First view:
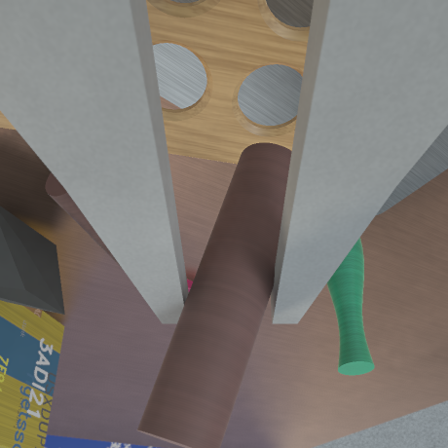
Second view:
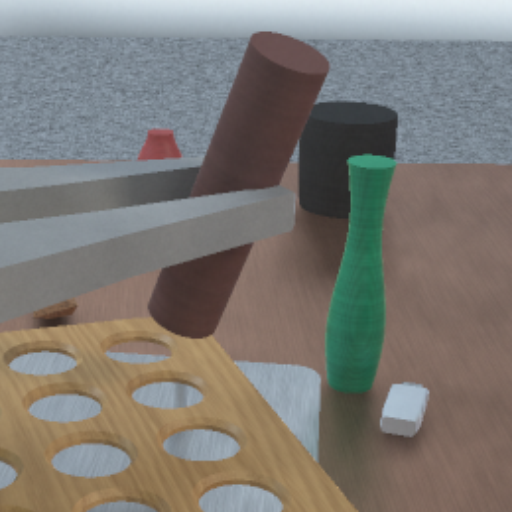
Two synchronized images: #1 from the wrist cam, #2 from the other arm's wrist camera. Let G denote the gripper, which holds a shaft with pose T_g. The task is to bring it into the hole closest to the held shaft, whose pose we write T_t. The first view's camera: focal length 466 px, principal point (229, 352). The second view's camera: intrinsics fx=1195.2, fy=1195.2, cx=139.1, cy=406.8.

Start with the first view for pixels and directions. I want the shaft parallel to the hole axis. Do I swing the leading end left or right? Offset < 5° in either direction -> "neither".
Left
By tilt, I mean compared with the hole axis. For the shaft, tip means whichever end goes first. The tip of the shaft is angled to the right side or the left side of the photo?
It is angled to the right side.
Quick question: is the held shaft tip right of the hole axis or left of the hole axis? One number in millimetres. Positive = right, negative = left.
-0.8
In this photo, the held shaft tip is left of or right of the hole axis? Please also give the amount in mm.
Left, 0.8 mm
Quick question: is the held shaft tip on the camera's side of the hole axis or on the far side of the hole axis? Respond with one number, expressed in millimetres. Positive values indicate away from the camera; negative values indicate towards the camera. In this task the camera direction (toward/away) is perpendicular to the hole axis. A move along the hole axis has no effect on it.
4.1
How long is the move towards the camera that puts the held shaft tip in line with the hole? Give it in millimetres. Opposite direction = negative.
4.1
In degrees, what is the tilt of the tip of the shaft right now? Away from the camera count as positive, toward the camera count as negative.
-7.5°
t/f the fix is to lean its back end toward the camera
true
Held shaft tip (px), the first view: (274, 169)
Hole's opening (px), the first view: (272, 102)
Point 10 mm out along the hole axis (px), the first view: (274, 126)
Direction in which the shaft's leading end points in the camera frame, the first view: [0.31, -0.92, 0.24]
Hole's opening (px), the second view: (167, 388)
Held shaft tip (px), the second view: (182, 315)
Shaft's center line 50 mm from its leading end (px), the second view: (245, 163)
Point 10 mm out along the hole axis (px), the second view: (168, 357)
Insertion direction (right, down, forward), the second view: [-0.01, 0.89, 0.46]
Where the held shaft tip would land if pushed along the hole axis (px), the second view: (180, 386)
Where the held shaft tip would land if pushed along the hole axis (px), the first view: (271, 114)
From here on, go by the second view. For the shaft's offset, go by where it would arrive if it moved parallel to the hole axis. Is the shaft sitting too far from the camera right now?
Yes
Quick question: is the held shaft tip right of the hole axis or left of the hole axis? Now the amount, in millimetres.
Right, 3.7 mm
